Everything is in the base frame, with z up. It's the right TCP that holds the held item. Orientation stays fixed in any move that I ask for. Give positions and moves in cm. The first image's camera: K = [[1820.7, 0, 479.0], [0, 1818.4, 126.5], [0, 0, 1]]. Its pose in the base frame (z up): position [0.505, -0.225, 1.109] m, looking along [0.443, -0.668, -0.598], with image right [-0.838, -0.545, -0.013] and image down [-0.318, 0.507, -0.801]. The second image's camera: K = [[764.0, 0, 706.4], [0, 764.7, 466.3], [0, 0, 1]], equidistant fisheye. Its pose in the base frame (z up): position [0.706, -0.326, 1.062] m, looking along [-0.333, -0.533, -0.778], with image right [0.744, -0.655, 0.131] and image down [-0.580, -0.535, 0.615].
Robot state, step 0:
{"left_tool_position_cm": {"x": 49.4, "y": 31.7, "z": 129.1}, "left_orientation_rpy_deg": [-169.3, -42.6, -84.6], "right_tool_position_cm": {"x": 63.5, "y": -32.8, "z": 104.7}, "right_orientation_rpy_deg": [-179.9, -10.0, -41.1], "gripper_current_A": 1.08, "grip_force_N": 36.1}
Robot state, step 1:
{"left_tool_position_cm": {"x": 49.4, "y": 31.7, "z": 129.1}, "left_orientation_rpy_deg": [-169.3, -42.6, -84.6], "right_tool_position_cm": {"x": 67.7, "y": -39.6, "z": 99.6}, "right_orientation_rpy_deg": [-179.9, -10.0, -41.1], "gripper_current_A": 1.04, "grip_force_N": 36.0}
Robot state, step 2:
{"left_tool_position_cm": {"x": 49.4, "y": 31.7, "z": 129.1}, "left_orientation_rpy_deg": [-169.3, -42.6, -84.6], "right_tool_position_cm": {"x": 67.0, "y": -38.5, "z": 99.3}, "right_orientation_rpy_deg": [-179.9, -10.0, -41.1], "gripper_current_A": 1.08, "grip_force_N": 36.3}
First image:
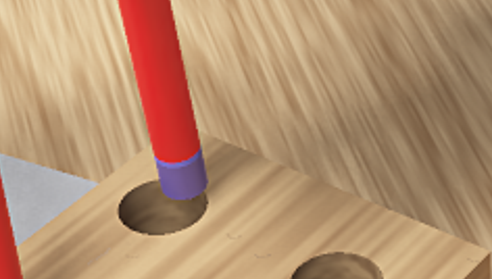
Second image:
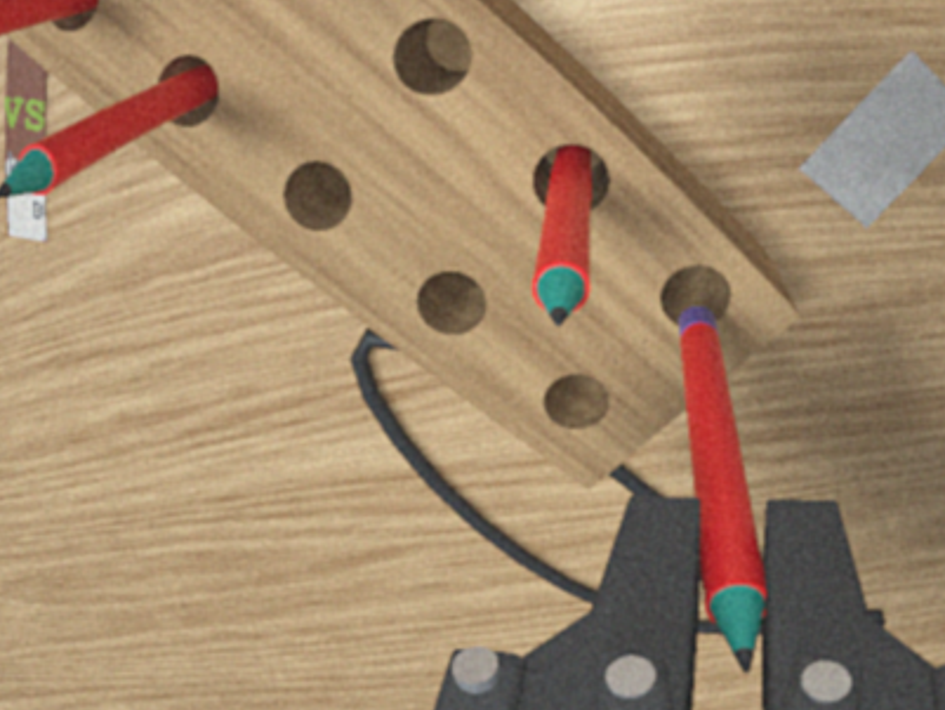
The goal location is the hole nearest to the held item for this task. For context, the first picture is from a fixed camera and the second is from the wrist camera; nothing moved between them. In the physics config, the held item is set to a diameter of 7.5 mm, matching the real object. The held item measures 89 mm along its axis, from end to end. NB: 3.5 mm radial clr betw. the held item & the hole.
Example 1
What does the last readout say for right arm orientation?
[-179.9, -10.0, -41.1]
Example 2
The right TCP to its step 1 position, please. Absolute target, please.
{"x": 67.7, "y": -39.6, "z": 99.6}
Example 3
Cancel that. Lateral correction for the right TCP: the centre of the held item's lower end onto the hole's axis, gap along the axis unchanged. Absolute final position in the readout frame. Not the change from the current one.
{"x": 67.3, "y": -38.2, "z": 99.3}
